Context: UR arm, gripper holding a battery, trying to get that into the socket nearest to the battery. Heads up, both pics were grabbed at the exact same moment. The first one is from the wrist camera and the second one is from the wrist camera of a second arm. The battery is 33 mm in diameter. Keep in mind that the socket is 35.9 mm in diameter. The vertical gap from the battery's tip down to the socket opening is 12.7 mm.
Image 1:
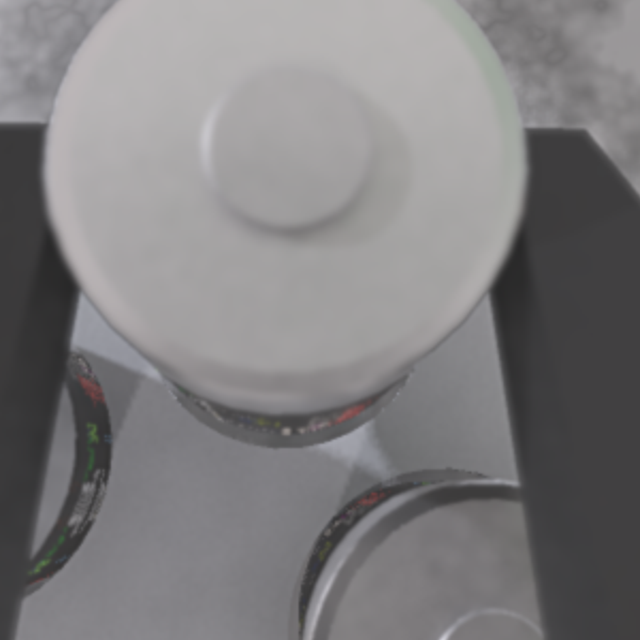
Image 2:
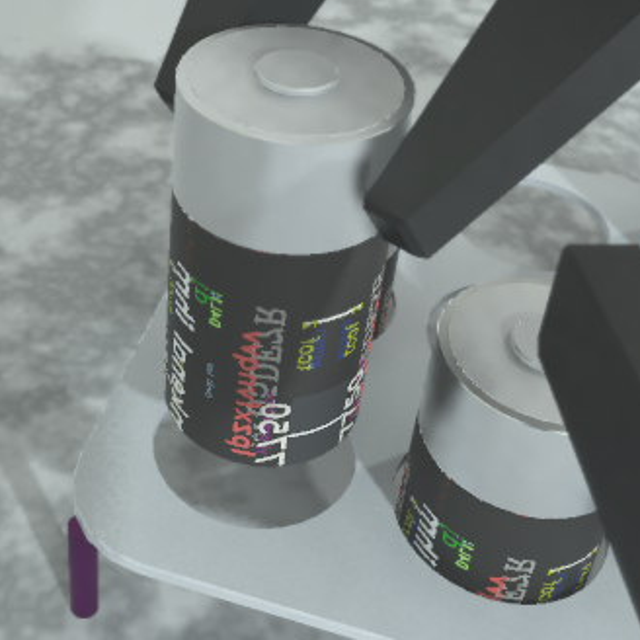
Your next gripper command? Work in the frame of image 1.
It's lined up and straight, so slide it straight in.
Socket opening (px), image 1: (286, 296)
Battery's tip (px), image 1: (286, 283)
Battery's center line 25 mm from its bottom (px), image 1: (287, 243)
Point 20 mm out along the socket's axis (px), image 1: (286, 270)
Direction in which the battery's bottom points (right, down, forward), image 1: [-0.06, 0.32, 0.94]
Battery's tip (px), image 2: (261, 391)
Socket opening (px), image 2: (254, 443)
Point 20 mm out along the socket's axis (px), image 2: (264, 360)
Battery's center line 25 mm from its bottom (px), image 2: (274, 277)
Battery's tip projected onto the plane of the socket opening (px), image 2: (255, 442)
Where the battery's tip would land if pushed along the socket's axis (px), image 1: (286, 298)

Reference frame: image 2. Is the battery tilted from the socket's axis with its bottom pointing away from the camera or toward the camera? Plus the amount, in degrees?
0°

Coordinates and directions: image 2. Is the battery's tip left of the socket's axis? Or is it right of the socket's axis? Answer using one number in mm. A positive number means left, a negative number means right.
-0.2
